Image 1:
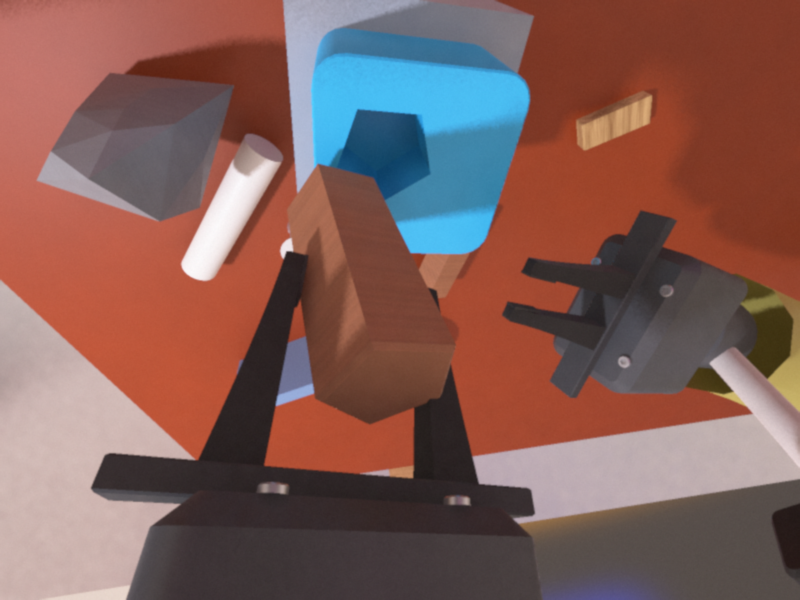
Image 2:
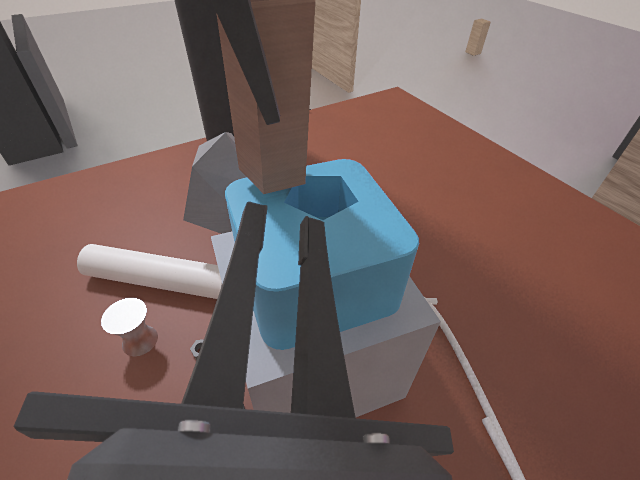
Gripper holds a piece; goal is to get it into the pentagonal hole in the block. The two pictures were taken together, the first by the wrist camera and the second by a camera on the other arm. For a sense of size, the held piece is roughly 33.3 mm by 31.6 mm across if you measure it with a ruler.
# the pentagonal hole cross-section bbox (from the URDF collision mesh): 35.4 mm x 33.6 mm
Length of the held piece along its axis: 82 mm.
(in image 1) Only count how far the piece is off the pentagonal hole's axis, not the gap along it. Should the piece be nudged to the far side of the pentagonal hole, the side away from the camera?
No
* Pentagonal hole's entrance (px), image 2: (320, 194)
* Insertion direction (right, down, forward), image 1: [-0.12, -0.69, 0.72]
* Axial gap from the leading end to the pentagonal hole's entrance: 5.6 mm
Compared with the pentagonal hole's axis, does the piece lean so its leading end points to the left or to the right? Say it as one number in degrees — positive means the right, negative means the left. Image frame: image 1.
-9
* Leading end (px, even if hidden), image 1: (335, 204)
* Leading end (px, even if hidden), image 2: (275, 170)
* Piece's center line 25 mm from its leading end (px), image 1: (347, 243)
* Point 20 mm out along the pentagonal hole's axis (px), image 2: (321, 158)
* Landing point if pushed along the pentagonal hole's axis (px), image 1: (335, 196)
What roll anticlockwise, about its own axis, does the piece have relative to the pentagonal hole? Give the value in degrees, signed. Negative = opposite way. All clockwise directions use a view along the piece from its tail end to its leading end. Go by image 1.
-16
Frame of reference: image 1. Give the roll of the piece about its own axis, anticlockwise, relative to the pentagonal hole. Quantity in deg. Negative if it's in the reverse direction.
-16
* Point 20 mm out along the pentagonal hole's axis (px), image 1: (391, 181)
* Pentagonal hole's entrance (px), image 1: (385, 156)
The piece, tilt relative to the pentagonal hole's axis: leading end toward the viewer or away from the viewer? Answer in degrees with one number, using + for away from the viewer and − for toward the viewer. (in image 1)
-2
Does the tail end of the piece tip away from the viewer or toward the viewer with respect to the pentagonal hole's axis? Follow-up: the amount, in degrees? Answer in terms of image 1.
2 deg away
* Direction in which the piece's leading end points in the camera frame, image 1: [-0.28, -0.69, 0.67]
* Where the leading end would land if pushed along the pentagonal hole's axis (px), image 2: (276, 179)
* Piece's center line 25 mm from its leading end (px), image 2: (273, 128)
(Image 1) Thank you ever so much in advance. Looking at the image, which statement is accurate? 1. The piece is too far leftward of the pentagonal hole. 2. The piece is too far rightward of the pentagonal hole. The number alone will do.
1
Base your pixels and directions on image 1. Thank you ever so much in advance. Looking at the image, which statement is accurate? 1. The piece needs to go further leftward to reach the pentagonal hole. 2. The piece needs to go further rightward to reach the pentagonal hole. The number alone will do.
2
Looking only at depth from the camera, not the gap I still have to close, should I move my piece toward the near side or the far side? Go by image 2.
Toward the near side.
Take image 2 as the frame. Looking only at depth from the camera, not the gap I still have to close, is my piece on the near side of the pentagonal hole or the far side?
It's on the far side.
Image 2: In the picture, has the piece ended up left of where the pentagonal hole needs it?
Yes
